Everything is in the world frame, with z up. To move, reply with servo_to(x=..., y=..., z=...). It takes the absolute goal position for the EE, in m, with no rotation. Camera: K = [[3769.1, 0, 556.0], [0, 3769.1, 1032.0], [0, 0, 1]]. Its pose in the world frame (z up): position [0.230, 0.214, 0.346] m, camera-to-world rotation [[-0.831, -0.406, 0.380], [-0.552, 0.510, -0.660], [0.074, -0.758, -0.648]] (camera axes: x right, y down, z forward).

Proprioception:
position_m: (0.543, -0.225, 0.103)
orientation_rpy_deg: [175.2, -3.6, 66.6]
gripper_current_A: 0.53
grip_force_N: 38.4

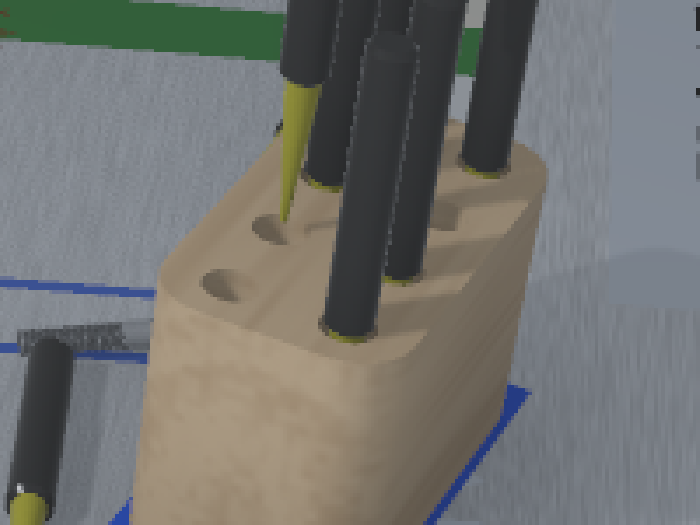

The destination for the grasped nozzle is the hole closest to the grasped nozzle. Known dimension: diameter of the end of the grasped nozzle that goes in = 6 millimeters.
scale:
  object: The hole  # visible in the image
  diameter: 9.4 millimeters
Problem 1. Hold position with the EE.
servo_to(x=0.543, y=-0.225, z=0.103)
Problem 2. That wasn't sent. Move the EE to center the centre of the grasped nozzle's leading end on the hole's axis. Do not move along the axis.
servo_to(x=0.544, y=-0.225, z=0.103)
